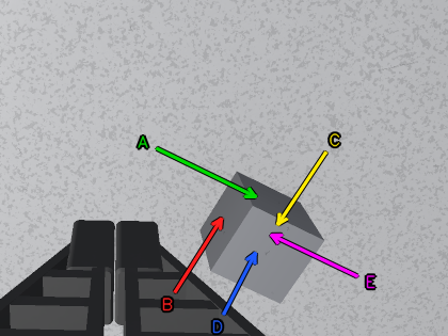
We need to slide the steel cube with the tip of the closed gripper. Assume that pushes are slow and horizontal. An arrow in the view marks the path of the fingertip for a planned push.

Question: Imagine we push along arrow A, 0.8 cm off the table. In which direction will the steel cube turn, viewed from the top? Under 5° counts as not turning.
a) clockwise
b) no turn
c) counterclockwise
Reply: a
